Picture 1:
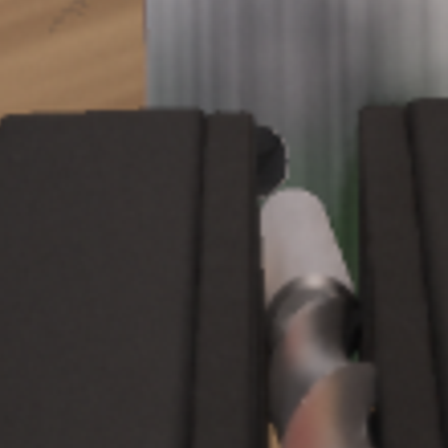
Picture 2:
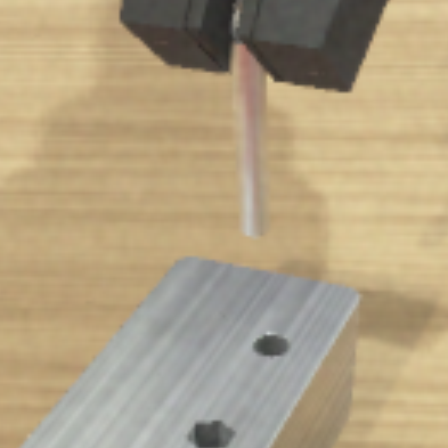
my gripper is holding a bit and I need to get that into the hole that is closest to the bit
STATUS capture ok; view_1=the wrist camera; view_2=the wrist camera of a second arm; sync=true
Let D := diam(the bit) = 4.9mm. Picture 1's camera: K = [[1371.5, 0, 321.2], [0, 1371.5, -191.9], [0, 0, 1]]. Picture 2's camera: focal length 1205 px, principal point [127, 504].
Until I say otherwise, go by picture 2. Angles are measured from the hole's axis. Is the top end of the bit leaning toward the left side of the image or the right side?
Left side

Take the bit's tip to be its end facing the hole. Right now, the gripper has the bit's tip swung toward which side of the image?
Right

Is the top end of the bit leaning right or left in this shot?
Left.

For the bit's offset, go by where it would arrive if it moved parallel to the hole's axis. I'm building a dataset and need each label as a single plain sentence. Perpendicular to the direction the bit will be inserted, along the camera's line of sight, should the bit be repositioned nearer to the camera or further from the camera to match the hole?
It should be repositioned nearer to the camera.

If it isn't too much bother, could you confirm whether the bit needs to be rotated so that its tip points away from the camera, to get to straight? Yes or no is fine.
No

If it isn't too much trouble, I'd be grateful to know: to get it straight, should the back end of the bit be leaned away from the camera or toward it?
Away

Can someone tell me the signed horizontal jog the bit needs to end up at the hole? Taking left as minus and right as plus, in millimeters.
+3.0 mm

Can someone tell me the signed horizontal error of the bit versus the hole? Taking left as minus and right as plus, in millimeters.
-3.0 mm

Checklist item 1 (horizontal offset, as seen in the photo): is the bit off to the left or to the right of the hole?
Left
